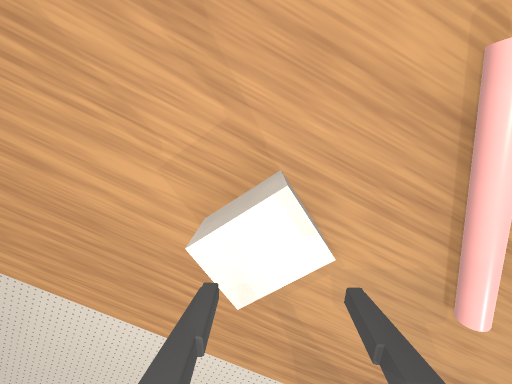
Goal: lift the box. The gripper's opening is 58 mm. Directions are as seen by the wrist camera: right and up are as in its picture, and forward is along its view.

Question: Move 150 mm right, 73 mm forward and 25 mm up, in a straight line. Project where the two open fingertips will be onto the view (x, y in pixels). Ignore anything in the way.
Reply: [416, 217] and [489, 219]

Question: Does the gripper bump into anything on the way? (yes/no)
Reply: yes

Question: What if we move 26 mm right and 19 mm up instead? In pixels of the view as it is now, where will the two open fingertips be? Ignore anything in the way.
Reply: [275, 249] and [402, 253]
